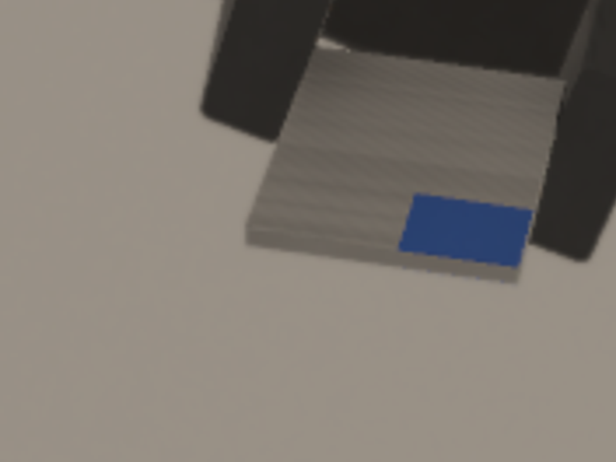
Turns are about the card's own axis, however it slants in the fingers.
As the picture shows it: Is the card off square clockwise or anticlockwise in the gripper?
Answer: Anticlockwise
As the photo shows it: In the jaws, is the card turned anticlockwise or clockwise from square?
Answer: Anticlockwise
